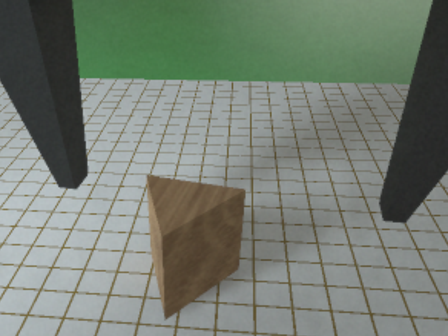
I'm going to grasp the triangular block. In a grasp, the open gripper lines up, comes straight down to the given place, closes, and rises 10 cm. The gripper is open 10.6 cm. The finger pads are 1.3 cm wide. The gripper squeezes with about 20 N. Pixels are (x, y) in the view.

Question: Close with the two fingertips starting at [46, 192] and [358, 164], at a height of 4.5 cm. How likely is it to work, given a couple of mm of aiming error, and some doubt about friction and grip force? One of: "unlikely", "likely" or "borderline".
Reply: unlikely
